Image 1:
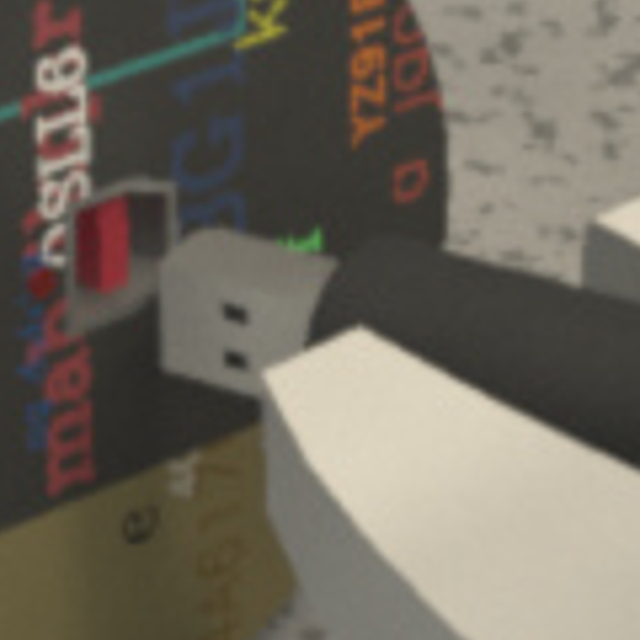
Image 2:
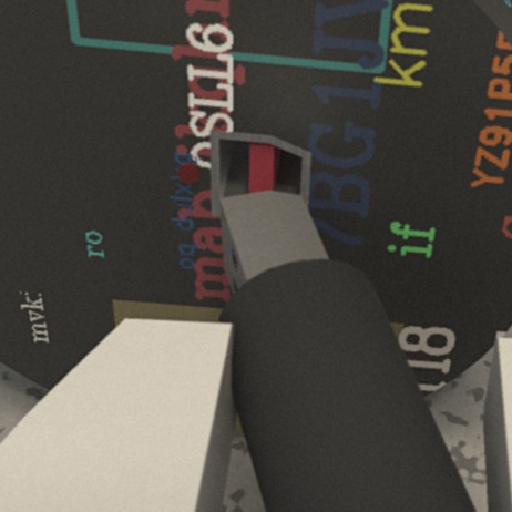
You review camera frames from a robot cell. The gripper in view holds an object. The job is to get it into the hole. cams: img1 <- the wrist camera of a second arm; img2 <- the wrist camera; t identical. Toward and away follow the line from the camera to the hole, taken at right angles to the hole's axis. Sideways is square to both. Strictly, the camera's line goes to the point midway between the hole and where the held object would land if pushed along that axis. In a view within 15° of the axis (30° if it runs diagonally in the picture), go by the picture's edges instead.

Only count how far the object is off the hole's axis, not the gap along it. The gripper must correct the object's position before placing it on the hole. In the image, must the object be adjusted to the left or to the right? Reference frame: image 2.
To the left

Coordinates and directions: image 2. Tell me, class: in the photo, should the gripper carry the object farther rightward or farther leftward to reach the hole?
It should carry it farther leftward.

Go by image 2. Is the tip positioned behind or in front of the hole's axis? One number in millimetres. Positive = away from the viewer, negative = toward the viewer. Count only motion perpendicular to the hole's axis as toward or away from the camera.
0.6

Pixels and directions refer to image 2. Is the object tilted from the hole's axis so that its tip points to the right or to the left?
Left

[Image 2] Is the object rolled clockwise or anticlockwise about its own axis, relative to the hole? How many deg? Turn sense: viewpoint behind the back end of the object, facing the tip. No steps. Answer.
3 deg anticlockwise
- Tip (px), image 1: (188, 289)
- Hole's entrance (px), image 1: (121, 250)
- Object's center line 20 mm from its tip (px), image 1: (461, 366)
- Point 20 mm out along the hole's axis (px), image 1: (322, 365)
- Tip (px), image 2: (261, 224)
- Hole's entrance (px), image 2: (260, 178)
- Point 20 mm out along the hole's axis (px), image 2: (231, 330)
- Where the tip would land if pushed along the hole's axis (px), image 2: (268, 185)
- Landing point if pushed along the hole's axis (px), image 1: (131, 256)

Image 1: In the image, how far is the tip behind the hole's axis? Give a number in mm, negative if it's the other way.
1.1

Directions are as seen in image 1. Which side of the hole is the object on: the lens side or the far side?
the far side
